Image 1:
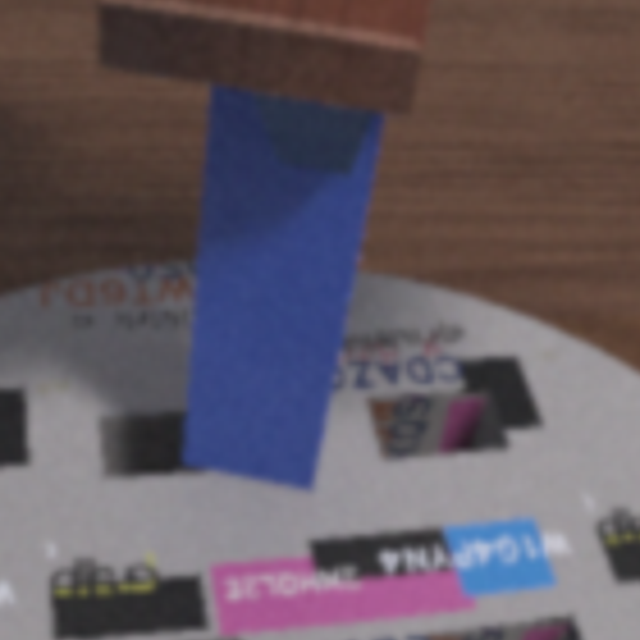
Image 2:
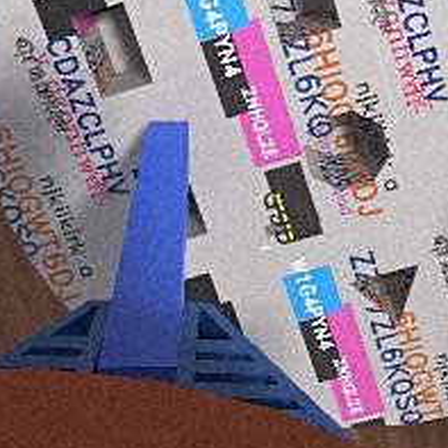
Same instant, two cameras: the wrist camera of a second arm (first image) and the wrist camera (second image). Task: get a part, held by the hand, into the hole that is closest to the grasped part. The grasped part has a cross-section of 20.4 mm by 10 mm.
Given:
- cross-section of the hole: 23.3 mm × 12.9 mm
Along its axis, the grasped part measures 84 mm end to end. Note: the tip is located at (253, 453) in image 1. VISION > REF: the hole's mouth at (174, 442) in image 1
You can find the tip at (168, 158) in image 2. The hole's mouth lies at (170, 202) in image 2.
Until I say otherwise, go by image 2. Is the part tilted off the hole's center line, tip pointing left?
yes

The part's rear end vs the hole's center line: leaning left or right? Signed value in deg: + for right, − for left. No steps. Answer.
2.6

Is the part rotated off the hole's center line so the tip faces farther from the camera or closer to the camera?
farther

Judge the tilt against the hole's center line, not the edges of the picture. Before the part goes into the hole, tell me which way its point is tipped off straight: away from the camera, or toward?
Away

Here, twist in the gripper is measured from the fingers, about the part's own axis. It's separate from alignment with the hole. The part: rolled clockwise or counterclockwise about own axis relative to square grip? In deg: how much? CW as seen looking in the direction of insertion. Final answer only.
0.0°

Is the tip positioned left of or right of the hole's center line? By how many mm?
left, 2.6 mm

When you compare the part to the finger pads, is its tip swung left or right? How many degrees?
left, 2.8°

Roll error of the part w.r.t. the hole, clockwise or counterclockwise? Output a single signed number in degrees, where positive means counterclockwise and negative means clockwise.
-19.6

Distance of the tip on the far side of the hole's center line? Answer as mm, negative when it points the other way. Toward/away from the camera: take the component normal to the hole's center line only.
-12.4
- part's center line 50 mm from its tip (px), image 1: (284, 220)
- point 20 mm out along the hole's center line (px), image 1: (177, 354)
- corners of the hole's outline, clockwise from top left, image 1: (97, 416), (241, 407), (253, 468), (103, 478)
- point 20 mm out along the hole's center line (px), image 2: (162, 246)
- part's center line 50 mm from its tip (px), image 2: (155, 277)
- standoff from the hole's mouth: 0.7 mm
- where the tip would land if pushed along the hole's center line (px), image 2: (169, 157)
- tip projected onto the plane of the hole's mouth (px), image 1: (253, 455)

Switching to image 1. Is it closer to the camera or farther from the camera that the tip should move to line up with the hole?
farther
